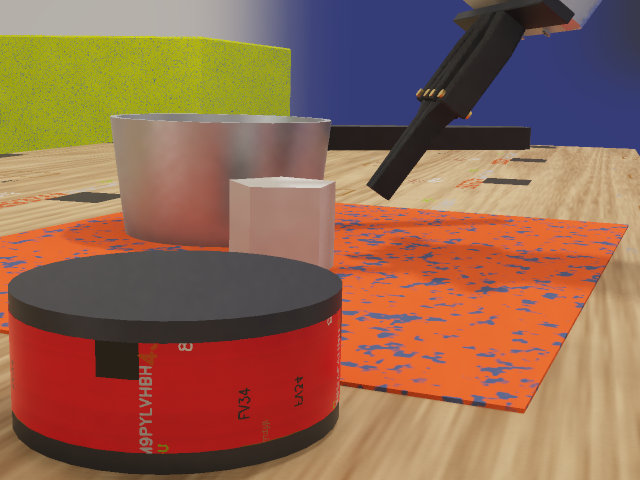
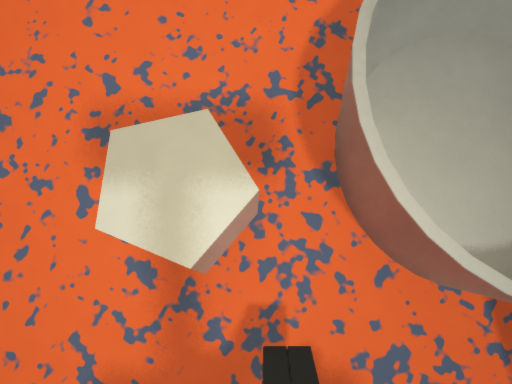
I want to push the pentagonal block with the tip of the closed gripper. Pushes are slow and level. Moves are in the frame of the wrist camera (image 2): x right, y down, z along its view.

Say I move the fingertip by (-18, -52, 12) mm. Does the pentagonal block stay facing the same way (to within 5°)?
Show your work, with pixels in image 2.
The push goes from (286, 361) to (227, 185).
In image 2, it goes mostly up.
The center of mass is at (183, 197). Projected to the push's height, it's at (177, 189).
The push's line passes right of the center of mass.
Pushing up, right of the center of mass, turns it counterclockwise.
Answer: No.

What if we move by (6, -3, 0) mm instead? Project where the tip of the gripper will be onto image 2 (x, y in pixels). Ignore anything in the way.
(306, 351)

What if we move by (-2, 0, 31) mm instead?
(274, 328)

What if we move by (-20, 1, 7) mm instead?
(221, 355)

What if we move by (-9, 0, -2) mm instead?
(256, 362)

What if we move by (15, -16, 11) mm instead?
(330, 296)
